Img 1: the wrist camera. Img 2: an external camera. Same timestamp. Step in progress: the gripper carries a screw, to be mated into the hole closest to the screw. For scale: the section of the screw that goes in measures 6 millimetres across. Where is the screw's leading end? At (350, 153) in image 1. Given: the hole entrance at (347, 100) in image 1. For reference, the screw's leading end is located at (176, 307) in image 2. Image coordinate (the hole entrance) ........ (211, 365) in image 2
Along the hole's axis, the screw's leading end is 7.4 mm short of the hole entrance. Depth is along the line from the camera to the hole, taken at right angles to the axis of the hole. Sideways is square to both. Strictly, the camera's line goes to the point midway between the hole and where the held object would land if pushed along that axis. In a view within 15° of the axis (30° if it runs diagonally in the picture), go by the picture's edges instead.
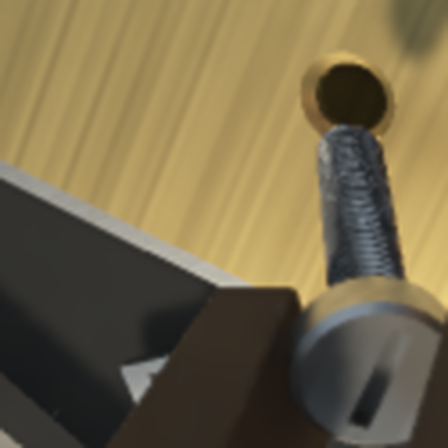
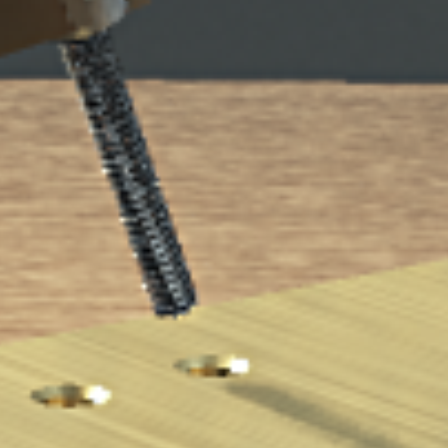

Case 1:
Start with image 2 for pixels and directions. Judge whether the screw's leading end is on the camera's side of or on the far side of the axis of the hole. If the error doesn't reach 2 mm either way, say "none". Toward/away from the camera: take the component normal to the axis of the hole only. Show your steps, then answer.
Image 2: tip at (176, 307), hole at (211, 365)
Image 1: tip at (350, 153), hole at (347, 100)
Let g be the gap along the axis, d the offset away from image 2's camera, and s the offset to the right in image 2
s ≈ -4.2 mm
In image 2 it looks 6.9 mm out along the axis: 0.96 g + 0.27 d = 6.9
In image 1 it looks 2.4 mm out along the axis: 0.37 g + 0.92 d - 0.09 s = 2.4
Solving: g = 7.4 mm, d = -0.8 mm
Answer: none
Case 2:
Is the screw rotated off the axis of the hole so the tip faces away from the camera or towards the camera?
away
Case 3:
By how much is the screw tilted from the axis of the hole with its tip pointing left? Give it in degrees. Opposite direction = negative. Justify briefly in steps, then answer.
Tip at (176, 307)
30 mm back along its center line: (99, 82)
If it were straight, that would be at (171, 53)
The difference has a component of 71.6 px left
At about 8.74 px/mm, that's 71.6 / 8.74 = 8.2 mm
Its back end leans asin(8.2 / 30) = 16° that way, so its tip points right
Answer: -16
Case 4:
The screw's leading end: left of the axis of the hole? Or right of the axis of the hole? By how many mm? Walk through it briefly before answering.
Tip at (176, 307), hole at (211, 365)
Gap along the axis ≈ 7.4 mm
Pushed straight in, it lands at (177, 367)
Its miss has a component of 34.0 px left
Scale that way ≈ 8.18 px/mm
Offset = 34.0 / 8.18 = 4.2 mm
Answer: left, 4.2 mm
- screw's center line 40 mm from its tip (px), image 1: (377, 363)
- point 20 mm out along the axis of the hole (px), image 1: (268, 143)
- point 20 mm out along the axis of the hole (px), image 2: (209, 202)
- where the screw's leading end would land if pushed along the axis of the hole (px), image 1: (375, 136)
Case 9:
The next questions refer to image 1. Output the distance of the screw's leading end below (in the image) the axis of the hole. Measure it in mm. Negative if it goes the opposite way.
4.2
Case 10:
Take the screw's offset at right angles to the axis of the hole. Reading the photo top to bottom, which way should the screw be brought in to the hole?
Toward the top
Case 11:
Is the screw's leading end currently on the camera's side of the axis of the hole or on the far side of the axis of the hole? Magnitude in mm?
camera's side, 0.2 mm
